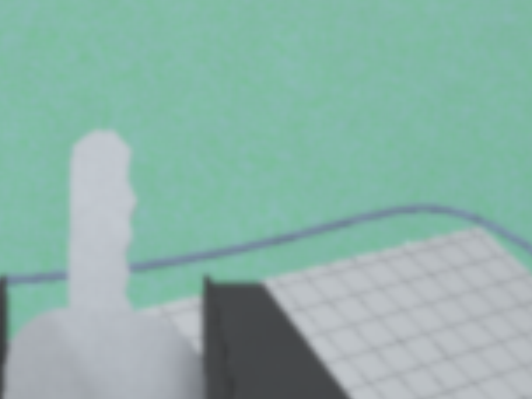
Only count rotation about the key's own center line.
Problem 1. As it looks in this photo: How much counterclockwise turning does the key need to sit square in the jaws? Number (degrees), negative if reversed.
8
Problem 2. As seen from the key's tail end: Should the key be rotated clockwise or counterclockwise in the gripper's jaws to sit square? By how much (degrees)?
Counterclockwise, 8 degrees
